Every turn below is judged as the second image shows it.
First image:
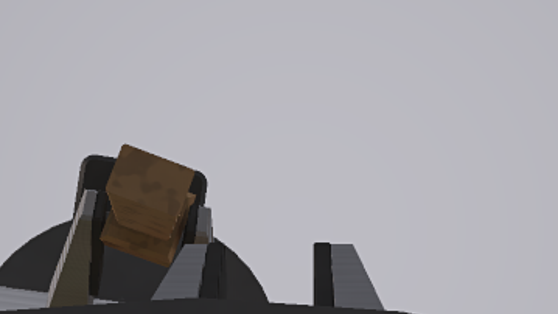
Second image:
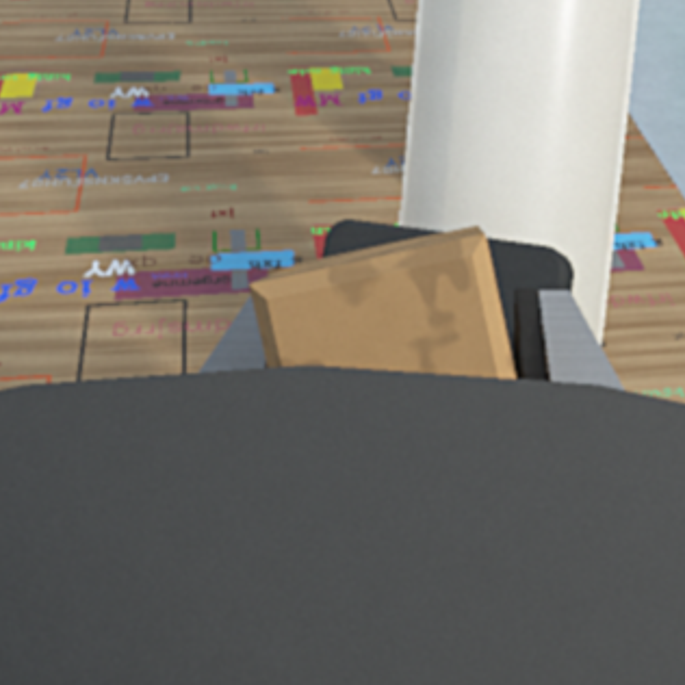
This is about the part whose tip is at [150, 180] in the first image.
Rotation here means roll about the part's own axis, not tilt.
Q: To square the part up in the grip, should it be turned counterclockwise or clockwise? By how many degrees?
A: clockwise, 12°
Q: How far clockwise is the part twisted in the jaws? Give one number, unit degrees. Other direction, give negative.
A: -12
